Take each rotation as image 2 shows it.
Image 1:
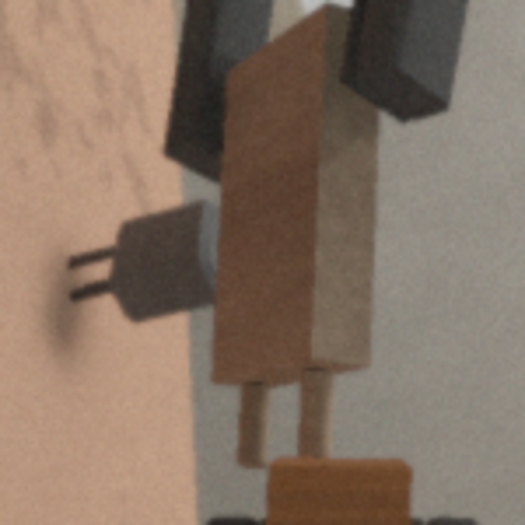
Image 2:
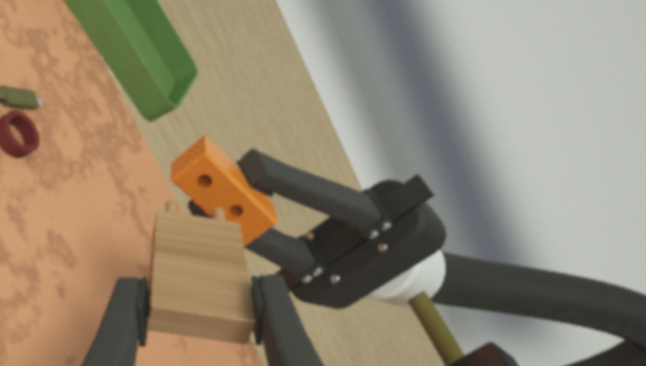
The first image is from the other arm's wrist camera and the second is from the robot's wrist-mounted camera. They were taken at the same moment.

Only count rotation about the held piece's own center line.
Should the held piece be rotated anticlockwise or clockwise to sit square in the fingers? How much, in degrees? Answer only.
13 degrees anticlockwise
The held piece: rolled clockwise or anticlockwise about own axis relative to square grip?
clockwise
